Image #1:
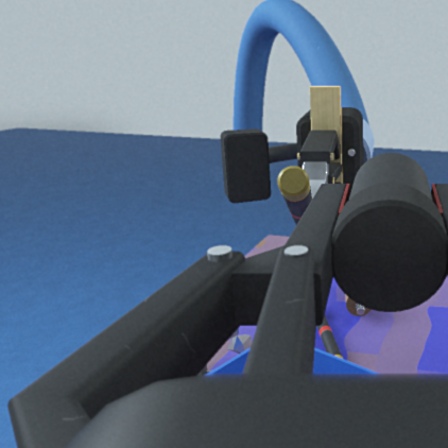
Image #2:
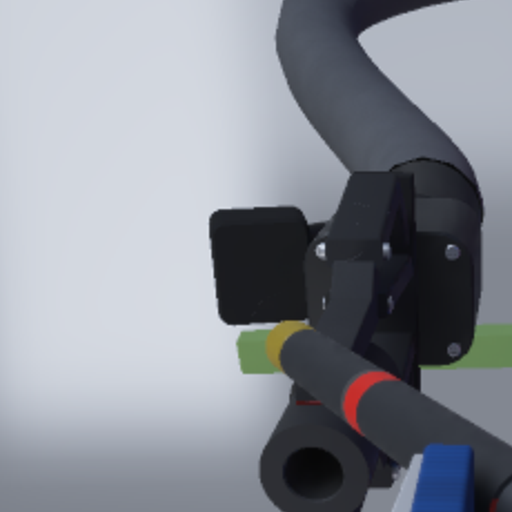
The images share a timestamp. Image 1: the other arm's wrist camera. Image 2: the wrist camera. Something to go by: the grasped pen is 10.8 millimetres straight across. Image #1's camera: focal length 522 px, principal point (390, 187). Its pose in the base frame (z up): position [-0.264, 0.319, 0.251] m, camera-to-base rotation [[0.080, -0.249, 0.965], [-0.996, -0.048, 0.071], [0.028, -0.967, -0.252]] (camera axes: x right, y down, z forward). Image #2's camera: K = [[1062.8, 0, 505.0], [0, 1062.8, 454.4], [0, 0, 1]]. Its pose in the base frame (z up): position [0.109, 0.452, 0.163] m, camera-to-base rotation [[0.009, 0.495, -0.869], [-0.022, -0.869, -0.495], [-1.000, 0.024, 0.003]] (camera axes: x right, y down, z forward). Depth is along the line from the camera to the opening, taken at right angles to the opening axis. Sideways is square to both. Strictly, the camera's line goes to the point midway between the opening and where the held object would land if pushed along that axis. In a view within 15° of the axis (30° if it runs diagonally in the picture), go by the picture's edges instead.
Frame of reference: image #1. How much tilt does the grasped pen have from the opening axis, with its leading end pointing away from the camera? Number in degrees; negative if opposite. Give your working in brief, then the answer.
Leading end at (293, 180)
50 mm back along its center line: (300, 204)
If it were straight, that would be at (314, 149)
The difference has a component of 52.3 px further from the camera
At about 2.2 px/mm, that's 52.3 / 2.2 = 23.8 mm
Its rear end leans asin(23.8 / 50) = 28° that way, so its leading end points nearer to the camera
Answer: -28

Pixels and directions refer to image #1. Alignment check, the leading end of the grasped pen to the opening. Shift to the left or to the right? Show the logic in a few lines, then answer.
Leading end at (293, 180), opening at (391, 189)
Gap along the axis ≈ 7.5 mm
Pushed straight in, it lands at (289, 186)
Its miss has a component of 97.4 px to the left
Scale that way ≈ 3.06 px/mm
Offset = 97.4 / 3.06 = 31.8 mm
Answer: Right
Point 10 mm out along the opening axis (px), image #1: (391, 181)
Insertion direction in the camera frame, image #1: [-0.01, 0.28, -0.96]
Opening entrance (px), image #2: (313, 474)
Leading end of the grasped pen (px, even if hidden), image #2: (290, 345)
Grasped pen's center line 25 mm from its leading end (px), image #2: (326, 369)
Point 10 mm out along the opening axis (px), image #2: (305, 495)
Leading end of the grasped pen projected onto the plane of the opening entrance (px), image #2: (297, 333)

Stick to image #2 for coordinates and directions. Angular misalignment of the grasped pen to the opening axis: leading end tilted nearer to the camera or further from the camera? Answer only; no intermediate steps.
Further

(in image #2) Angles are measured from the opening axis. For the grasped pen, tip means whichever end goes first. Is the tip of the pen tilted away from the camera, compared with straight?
Yes
